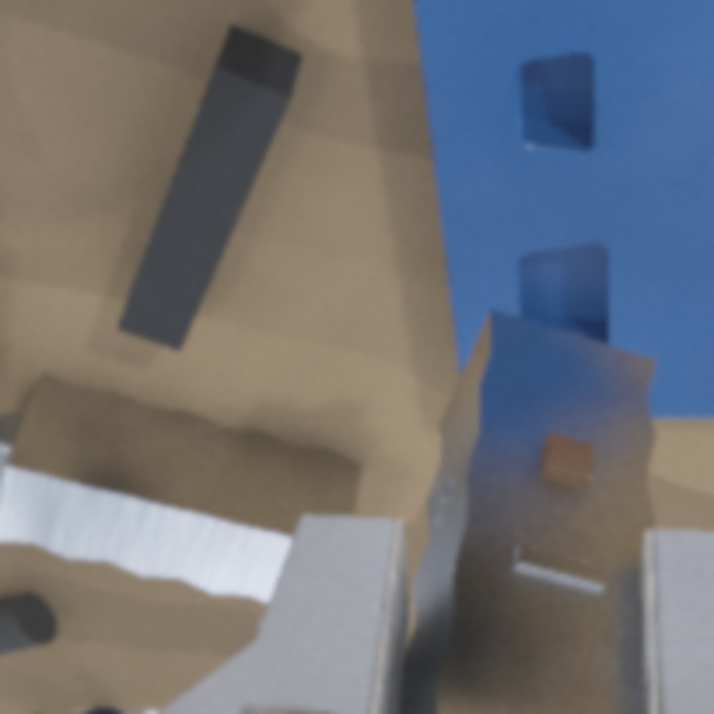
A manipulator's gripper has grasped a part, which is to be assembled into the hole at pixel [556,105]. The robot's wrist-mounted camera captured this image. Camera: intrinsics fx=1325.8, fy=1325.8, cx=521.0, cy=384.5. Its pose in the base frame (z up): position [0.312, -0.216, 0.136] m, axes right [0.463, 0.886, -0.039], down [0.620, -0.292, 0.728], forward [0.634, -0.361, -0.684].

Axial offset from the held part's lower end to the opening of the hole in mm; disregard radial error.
23.0 mm
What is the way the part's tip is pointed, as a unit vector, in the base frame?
[0.05, 0.01, -1.00]
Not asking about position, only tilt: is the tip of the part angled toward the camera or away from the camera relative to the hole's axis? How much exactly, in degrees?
Away, 2 degrees
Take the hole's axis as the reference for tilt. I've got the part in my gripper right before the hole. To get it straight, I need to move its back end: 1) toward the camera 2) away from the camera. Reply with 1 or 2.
2
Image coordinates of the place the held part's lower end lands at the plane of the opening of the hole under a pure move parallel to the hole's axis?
[552, 226]
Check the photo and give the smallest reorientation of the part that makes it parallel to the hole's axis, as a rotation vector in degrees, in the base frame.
[-1, 3, 0]
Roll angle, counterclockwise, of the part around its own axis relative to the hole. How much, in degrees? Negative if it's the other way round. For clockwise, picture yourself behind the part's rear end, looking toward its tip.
-22
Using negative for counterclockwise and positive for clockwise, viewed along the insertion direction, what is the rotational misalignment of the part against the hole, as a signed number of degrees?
+22°
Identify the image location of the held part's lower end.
[547, 357]
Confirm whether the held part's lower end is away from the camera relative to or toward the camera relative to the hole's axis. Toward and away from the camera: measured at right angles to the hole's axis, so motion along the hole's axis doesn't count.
Away
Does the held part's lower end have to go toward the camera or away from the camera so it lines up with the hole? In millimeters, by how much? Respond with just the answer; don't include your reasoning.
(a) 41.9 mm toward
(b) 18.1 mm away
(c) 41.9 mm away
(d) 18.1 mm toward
d
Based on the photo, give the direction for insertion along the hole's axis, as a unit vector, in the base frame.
[0.00, 0.00, -1.00]
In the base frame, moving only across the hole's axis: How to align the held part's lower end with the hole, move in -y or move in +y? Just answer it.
+y
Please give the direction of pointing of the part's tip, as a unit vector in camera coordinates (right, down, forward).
[0.08, -0.70, 0.71]
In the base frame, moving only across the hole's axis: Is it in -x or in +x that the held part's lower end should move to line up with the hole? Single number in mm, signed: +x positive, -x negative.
-16.0
